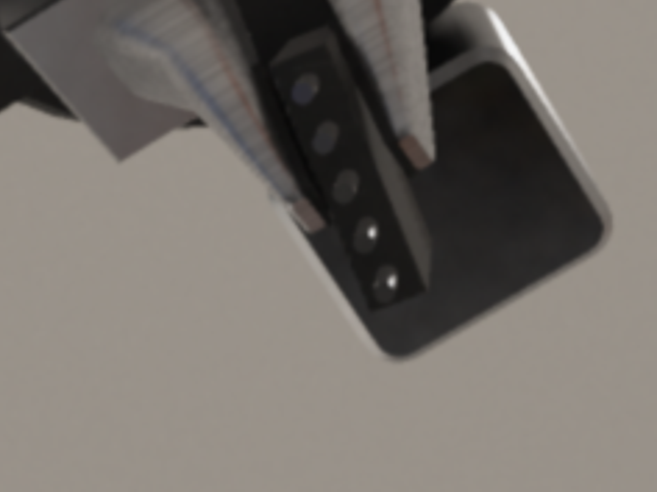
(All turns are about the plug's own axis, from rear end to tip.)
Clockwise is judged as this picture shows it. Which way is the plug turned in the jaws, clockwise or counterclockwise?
clockwise
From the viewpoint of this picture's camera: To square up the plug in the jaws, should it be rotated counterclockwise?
yes
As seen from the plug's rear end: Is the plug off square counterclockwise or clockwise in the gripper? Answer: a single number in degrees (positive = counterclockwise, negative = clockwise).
9
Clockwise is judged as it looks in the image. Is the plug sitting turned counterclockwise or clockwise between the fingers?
clockwise
